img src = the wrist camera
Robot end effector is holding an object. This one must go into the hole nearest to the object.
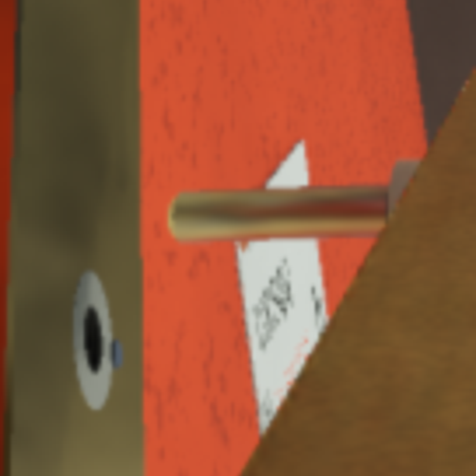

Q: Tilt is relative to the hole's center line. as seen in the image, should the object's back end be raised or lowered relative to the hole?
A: it should be raised.
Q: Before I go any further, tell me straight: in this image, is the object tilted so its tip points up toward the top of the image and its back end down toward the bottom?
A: Yes
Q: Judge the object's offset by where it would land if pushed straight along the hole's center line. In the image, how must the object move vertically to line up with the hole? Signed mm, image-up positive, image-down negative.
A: -7.9 mm
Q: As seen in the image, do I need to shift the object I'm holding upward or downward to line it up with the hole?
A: downward
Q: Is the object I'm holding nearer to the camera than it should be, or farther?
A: It's farther than it should be.
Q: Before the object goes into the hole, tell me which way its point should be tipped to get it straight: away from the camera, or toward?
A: Toward
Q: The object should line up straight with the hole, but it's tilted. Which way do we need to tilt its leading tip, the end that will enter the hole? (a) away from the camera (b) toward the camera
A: b
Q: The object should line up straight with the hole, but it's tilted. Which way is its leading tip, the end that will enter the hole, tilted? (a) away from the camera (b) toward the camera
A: a
